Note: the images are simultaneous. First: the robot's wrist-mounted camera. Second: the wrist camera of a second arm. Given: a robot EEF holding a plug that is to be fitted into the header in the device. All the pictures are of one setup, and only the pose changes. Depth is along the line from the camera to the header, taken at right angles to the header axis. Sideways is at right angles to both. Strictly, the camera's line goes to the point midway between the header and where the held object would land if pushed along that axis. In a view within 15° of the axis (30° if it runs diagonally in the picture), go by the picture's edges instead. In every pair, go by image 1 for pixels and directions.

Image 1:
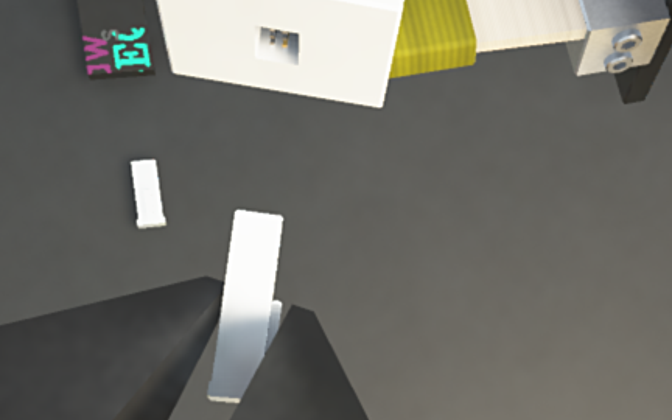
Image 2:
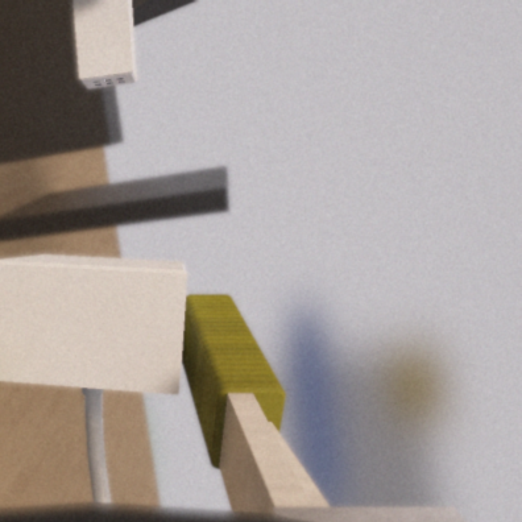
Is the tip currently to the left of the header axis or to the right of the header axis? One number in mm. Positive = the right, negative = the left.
2

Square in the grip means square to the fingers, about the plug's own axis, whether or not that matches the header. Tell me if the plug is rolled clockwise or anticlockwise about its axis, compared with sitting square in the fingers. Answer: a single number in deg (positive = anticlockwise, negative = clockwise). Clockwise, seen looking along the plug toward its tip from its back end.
-2

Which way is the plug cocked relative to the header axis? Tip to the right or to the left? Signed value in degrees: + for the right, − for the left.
-2

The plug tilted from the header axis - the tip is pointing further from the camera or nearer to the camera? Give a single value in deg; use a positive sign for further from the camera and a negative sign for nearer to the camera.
-7
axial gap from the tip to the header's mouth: 31 mm

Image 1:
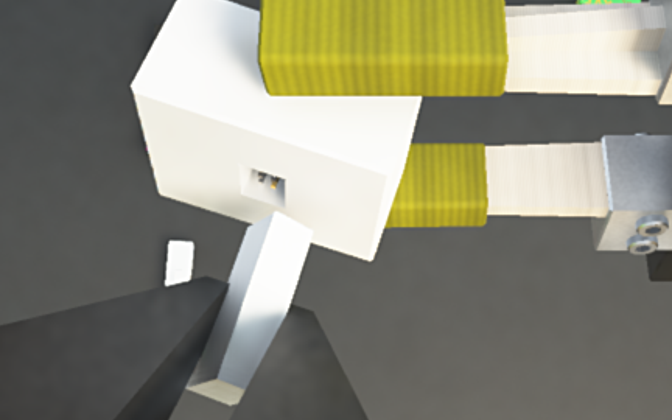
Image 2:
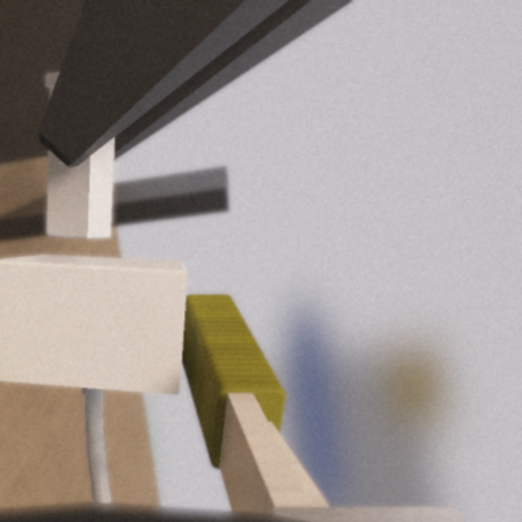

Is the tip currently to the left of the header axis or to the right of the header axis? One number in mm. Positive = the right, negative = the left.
5

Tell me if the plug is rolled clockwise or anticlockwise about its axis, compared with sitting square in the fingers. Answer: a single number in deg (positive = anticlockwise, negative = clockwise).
-25

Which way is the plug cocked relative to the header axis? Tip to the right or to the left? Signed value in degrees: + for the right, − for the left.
-3
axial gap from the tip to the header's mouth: 4 mm

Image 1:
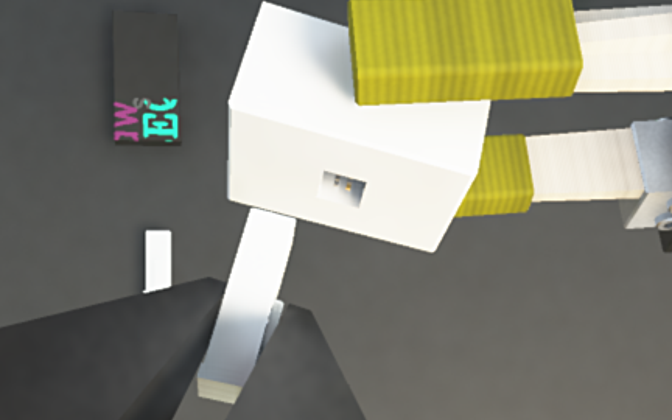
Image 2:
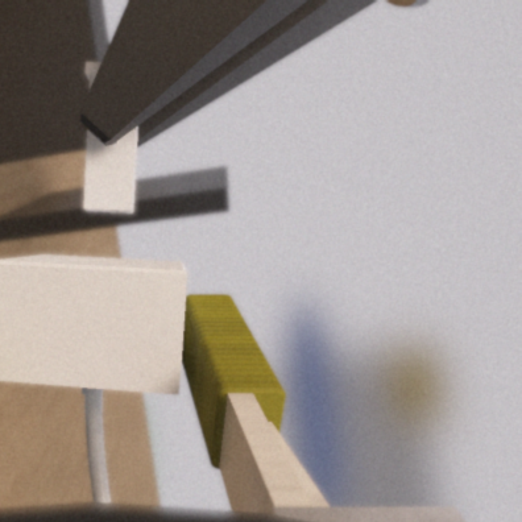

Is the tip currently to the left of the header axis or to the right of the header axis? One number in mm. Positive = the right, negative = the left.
-9

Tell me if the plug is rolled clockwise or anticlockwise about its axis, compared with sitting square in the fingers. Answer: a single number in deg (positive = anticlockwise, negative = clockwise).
0

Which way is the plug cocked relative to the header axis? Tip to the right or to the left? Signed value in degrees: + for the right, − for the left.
0

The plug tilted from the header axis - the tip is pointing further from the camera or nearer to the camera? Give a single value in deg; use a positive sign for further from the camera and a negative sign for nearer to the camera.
0
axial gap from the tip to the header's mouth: 9 mm

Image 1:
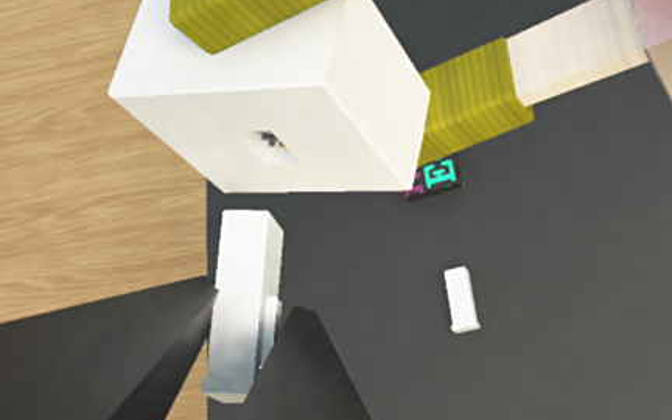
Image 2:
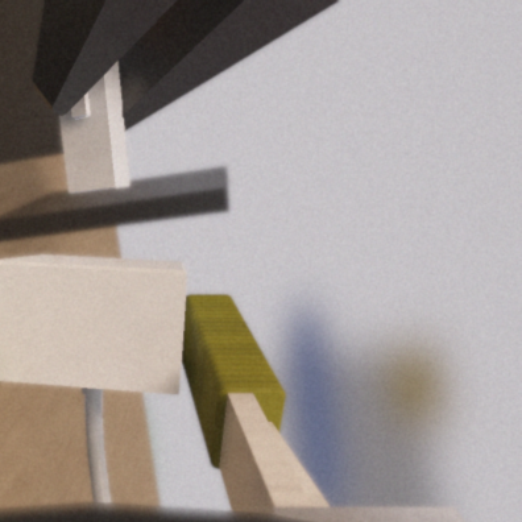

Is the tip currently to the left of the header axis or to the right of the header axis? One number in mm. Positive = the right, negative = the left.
1

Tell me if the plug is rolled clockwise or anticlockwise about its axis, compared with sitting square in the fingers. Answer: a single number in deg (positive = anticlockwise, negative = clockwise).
14

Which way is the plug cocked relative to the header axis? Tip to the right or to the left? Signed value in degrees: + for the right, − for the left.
-10

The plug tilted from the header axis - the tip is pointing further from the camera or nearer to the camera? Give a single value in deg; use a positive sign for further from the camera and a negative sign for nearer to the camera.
-3
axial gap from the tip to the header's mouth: 12 mm
